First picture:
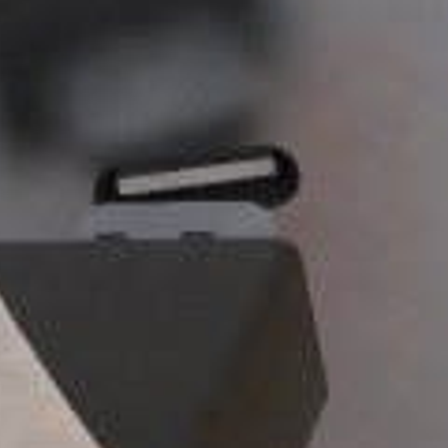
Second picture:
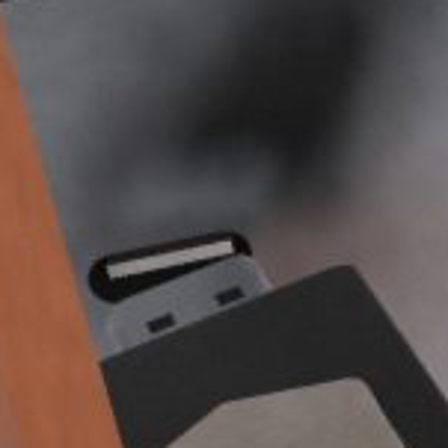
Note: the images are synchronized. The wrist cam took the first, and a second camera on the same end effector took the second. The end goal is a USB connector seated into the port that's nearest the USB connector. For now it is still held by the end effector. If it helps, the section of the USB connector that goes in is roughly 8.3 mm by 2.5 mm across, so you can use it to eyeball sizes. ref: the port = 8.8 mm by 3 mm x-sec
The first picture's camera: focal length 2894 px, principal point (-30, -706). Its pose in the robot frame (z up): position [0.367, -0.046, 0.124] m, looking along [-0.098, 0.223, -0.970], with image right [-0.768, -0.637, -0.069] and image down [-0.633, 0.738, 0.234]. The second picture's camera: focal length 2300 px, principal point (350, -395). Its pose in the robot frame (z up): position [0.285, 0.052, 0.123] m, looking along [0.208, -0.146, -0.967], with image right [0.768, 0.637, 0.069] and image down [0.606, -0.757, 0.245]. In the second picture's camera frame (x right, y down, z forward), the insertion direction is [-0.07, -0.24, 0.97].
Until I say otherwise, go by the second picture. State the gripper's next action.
Swing the USB connector's back end 16 deg left, pivoting on its leading end. Move the USB connector 0.6 mm left. Then guide it straight in.
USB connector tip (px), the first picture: (180, 227)
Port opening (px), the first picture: (196, 186)
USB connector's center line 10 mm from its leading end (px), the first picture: (106, 358)
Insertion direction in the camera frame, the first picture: [0.07, -0.23, 0.97]
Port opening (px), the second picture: (170, 267)
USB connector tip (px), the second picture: (182, 295)
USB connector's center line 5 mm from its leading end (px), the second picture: (210, 348)
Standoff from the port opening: 3.0 mm
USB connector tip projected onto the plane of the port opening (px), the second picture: (182, 264)
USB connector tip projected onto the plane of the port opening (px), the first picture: (180, 188)
